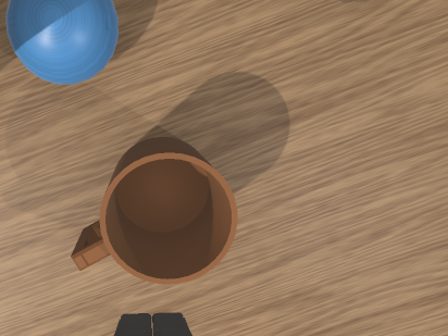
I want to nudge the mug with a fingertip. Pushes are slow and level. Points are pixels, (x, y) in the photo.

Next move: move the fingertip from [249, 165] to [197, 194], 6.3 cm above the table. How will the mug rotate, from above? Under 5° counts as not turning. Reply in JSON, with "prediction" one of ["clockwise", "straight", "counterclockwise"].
{"prediction": "straight"}

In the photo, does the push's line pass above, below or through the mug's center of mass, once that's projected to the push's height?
Through it

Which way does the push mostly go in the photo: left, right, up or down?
left
